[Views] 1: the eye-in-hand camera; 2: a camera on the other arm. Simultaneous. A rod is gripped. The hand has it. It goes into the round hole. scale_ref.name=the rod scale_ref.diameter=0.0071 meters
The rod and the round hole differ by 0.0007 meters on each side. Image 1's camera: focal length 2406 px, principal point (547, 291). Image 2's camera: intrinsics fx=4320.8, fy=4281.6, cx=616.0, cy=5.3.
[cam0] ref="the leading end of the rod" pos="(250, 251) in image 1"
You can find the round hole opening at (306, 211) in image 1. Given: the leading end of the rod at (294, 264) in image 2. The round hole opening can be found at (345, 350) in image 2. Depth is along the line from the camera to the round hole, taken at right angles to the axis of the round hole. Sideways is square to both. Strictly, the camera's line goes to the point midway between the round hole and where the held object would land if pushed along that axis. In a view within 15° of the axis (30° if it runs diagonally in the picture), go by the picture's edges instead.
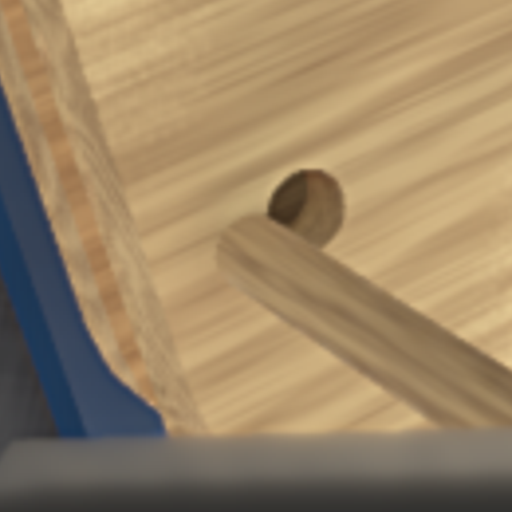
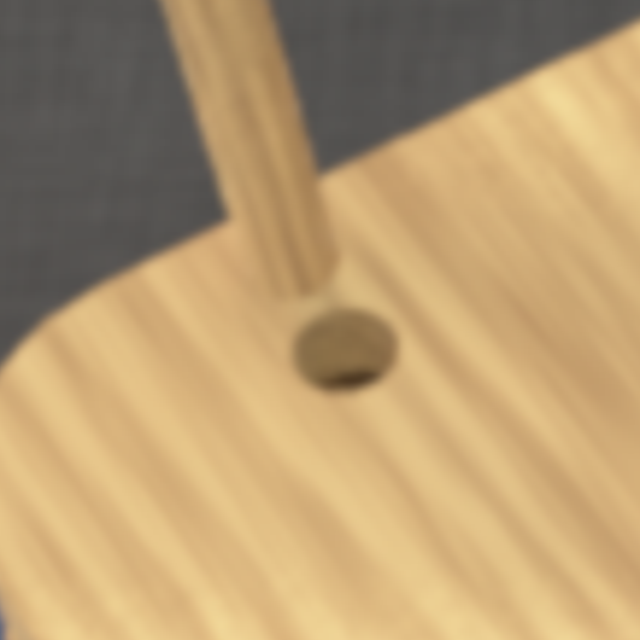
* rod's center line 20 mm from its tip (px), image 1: (356, 320)
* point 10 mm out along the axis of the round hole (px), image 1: (357, 237)
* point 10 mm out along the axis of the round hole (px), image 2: (329, 266)
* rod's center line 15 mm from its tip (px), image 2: (256, 140)
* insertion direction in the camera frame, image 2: [0.07, 0.68, 0.73]
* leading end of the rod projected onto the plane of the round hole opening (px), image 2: (298, 286)
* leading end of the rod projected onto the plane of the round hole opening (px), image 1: (237, 244)

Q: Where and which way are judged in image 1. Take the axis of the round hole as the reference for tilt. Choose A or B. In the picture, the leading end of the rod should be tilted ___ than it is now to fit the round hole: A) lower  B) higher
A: A

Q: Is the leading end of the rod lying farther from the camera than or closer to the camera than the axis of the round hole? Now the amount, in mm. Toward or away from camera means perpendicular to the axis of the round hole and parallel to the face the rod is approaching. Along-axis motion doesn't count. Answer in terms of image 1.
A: 5.0 mm closer

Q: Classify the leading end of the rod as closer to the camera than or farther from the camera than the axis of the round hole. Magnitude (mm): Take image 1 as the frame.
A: 5.0 mm closer

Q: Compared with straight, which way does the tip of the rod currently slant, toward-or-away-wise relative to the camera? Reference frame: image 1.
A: Toward the camera

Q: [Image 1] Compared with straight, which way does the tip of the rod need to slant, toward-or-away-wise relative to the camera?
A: Away from the camera

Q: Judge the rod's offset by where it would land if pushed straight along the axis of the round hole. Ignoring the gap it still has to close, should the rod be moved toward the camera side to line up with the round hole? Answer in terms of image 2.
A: Yes
